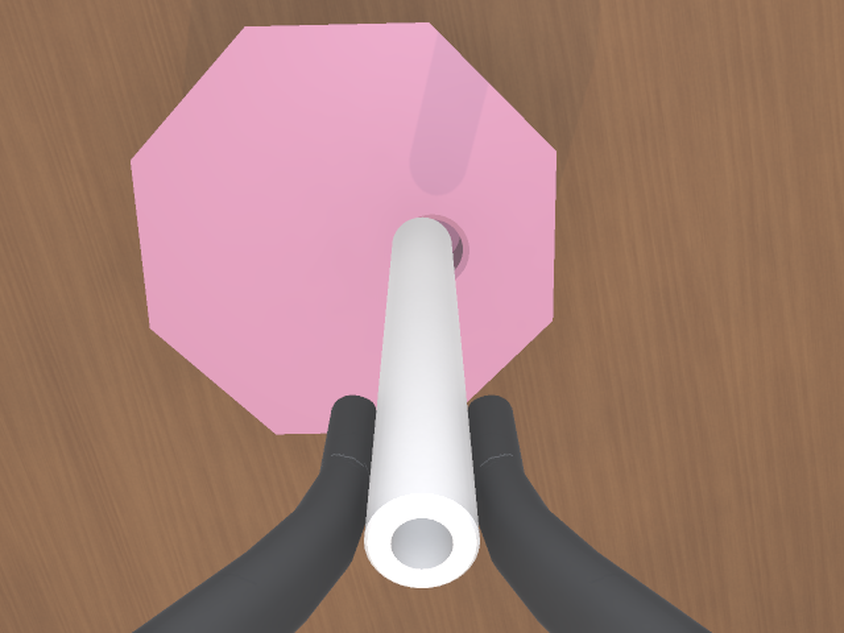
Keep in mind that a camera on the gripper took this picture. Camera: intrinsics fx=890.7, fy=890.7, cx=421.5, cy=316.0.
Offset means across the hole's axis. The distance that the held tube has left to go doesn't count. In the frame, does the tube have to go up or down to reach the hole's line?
It has to go down in the frame.
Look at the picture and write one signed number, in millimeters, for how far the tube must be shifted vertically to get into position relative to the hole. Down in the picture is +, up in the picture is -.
+3.5 mm
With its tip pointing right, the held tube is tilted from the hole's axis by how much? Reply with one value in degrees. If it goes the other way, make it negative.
0
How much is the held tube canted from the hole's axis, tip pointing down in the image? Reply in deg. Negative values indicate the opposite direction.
-6
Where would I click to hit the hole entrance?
(432, 251)
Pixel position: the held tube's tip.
(422, 245)
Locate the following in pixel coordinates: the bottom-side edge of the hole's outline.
(432, 281)
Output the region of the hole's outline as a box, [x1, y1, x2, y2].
[401, 220, 463, 281]
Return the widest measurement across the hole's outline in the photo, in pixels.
62 px
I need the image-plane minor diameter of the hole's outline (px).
60 px
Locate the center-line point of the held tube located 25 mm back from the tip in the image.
(422, 289)
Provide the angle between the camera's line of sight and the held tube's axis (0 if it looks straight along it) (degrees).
19°
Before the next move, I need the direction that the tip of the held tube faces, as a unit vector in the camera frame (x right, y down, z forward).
[0.00, -0.40, 0.92]
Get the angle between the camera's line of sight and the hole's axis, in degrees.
13°
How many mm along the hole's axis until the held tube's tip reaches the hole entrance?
Unclear from nearly end-on: about 7 to 28 mm. A look from the side would settle it.
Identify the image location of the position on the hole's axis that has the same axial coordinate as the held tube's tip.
(432, 262)
